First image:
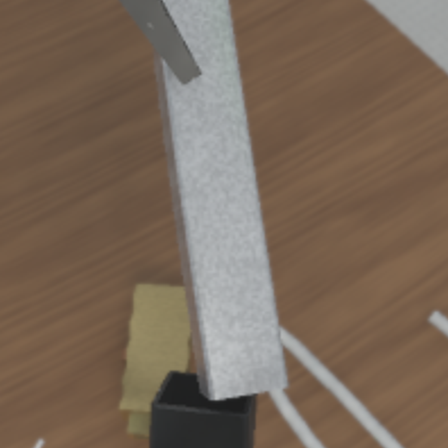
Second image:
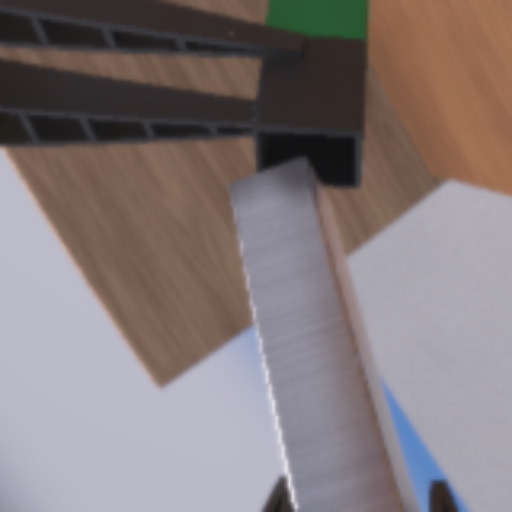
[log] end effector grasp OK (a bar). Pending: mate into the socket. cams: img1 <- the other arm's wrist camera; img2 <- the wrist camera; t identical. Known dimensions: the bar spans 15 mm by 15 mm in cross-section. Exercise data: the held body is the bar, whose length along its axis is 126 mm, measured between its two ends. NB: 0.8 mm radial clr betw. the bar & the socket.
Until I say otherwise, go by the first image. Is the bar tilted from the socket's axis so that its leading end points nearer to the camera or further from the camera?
nearer

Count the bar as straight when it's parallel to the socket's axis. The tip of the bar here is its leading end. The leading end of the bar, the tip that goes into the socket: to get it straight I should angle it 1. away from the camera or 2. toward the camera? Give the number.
1

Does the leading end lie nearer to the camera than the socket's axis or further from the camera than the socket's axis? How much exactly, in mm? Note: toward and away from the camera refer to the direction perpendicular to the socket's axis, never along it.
5.7 mm nearer

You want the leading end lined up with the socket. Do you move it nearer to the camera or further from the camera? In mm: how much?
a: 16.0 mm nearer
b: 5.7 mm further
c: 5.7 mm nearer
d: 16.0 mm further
b

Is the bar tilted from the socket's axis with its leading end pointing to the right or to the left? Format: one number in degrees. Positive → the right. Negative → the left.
11

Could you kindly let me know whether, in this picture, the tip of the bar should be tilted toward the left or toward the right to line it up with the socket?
The tip should be tilted toward the left.

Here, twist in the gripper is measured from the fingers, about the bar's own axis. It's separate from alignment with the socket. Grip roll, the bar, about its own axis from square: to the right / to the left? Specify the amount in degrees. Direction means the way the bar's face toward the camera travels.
19° right

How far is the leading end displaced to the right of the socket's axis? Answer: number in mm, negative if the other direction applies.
7.1

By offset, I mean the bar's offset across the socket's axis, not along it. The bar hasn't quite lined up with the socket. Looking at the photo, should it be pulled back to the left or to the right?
It should be pulled back to the left.

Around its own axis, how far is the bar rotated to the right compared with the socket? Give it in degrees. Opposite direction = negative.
18

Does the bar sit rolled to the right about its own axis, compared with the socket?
yes
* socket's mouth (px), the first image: (206, 391)
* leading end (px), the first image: (243, 389)
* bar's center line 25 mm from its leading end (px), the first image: (224, 265)
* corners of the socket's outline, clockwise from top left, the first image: (173, 372), (252, 380), (243, 412), (157, 403)
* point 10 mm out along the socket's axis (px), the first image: (208, 346)
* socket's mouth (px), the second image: (308, 160)
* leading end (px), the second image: (281, 196)
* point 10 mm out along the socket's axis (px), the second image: (304, 207)
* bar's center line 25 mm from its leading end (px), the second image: (305, 298)
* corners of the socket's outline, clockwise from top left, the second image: (259, 131), (355, 136), (354, 186), (264, 181)
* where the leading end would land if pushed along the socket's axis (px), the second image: (282, 181)
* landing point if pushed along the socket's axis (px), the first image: (242, 405)

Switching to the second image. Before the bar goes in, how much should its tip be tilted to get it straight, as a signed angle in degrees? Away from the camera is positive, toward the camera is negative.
-15°
